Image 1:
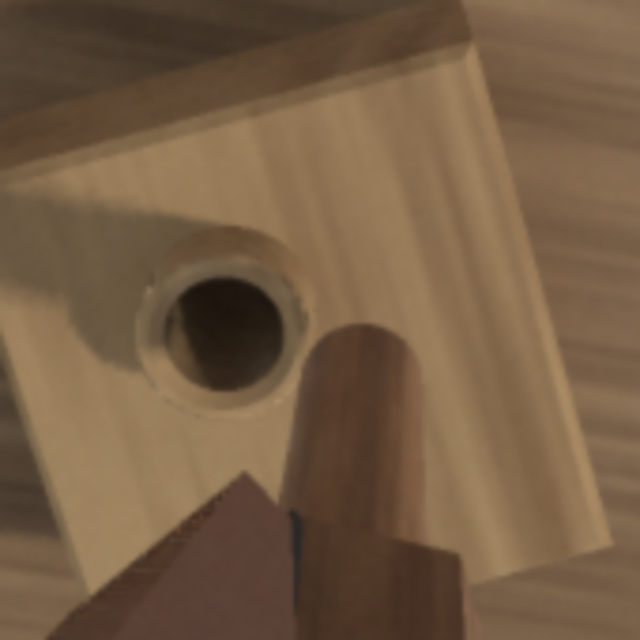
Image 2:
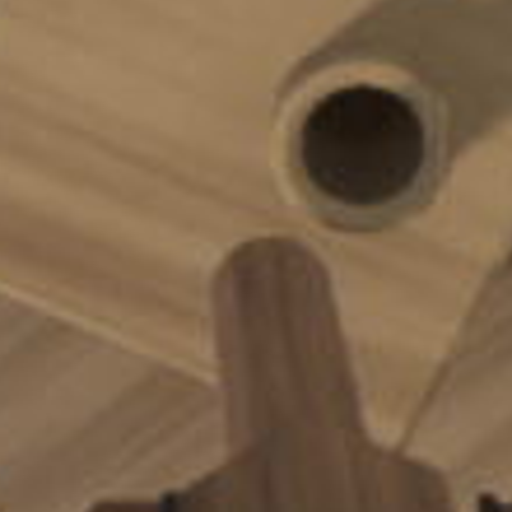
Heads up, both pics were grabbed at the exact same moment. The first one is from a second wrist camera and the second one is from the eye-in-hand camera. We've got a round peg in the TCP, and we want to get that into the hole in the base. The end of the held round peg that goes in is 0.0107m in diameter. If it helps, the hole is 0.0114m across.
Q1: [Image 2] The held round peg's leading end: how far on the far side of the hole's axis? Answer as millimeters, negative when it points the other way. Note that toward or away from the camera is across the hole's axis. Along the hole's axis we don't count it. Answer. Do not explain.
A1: +9
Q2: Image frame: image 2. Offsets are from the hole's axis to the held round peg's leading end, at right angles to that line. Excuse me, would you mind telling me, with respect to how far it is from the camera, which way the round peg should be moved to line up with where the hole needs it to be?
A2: Nearer the camera
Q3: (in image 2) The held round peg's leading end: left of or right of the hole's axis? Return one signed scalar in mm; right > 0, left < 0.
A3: -10
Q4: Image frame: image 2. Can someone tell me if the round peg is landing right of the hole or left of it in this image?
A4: It's landing left of it.
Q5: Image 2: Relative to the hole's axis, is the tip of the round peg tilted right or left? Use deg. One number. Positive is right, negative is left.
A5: -2
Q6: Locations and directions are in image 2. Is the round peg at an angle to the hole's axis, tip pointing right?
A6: No
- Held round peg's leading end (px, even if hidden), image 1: [361, 377]
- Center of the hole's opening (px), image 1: [223, 339]
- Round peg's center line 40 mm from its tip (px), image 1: [345, 591]
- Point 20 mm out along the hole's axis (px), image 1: [201, 428]
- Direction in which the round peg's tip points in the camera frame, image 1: [-0.03, -0.13, 0.99]
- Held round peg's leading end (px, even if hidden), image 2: [270, 289]
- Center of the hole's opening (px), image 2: [363, 149]
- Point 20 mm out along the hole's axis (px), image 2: [376, 216]
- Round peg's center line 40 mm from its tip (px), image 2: [302, 488]
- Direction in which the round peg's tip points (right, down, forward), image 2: [-0.04, -0.34, 0.94]
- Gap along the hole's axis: 10 mm
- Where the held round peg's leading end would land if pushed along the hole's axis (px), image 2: [268, 254]
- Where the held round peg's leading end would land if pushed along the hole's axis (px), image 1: [362, 337]
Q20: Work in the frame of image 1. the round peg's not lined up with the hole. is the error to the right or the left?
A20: to the right
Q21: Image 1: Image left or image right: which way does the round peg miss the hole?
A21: Image right
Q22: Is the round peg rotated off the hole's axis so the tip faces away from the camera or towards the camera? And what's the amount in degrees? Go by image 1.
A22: Away, 2°
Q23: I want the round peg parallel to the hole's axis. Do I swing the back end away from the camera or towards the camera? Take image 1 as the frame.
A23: Away
